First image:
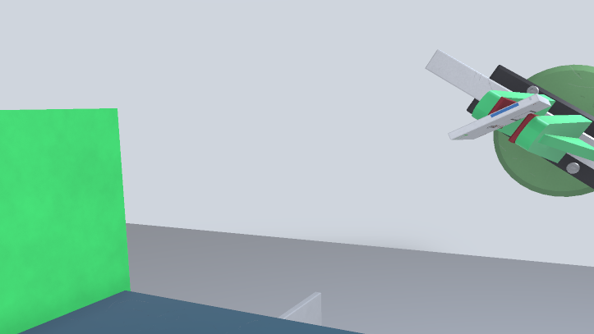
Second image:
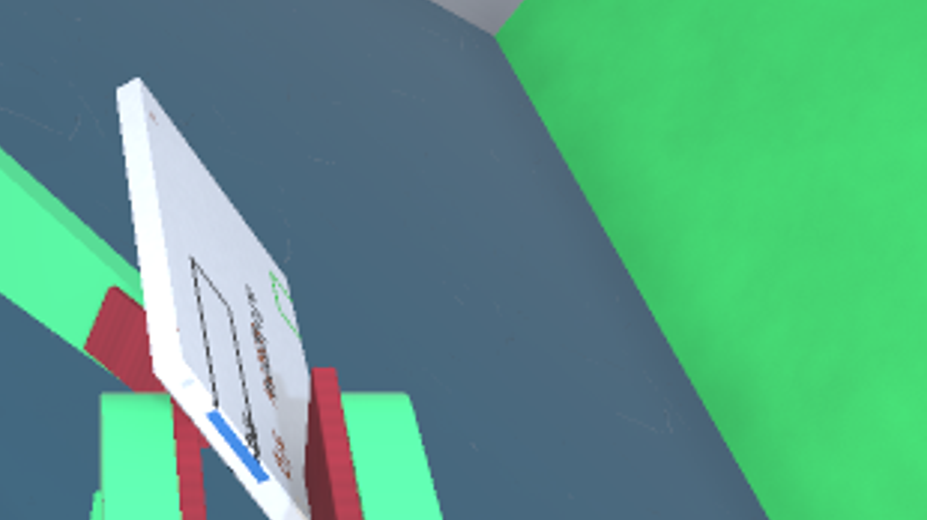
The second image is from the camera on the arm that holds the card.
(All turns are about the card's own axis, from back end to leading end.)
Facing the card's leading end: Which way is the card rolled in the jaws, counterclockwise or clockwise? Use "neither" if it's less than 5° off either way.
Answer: clockwise
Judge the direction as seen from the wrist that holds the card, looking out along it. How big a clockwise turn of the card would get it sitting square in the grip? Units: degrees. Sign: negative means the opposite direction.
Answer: 31.8
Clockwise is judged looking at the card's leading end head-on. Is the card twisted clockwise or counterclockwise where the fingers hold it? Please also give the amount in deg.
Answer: clockwise, 31.8°
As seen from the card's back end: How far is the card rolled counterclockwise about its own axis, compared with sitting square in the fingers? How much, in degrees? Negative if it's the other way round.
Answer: 31.8
